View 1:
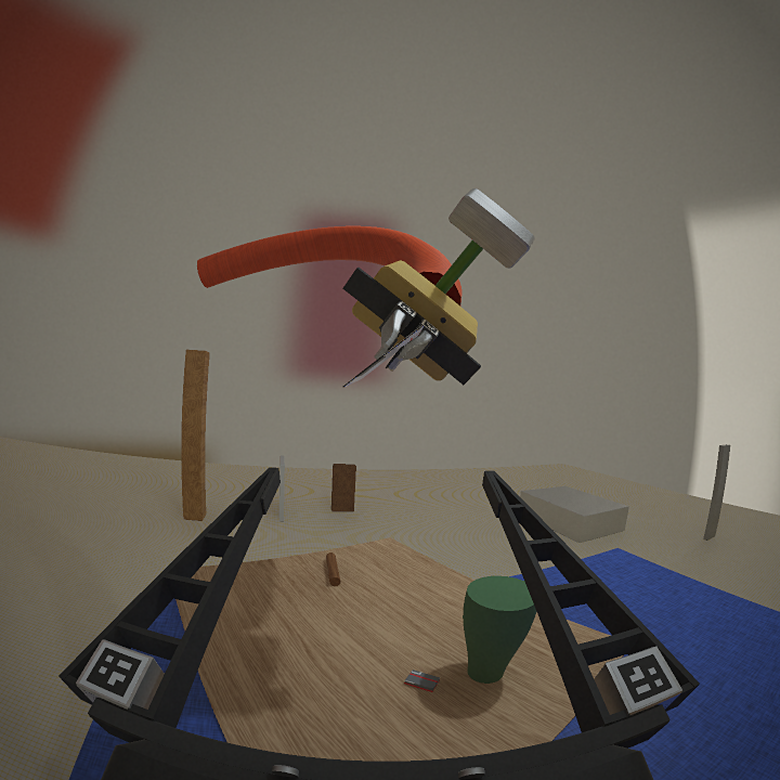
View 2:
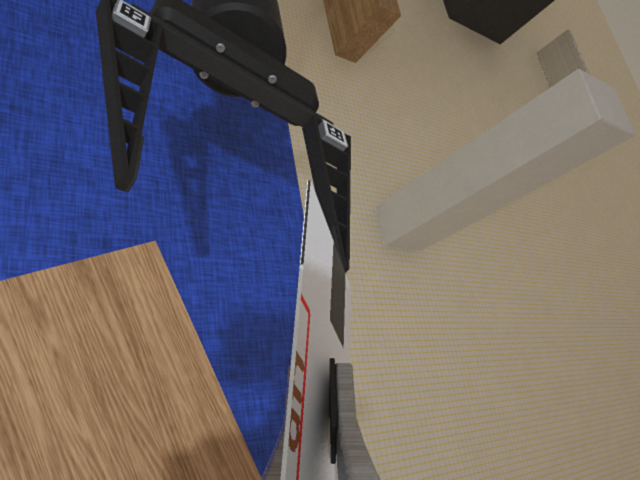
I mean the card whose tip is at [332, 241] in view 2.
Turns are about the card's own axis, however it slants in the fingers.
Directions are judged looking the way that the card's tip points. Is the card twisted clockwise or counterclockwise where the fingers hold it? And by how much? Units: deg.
13.9° counterclockwise
